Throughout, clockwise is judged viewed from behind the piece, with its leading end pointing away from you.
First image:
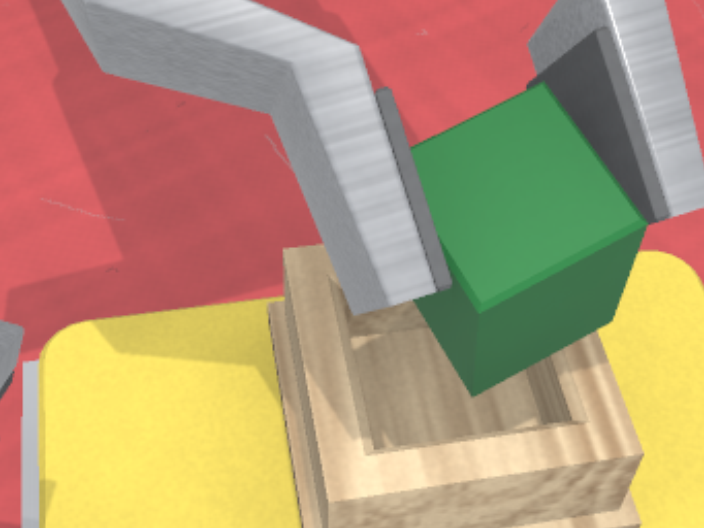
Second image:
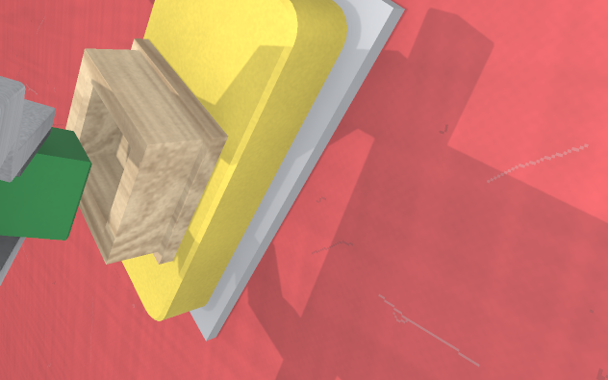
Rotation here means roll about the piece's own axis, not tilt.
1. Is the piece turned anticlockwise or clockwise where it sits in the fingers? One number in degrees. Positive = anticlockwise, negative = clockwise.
8
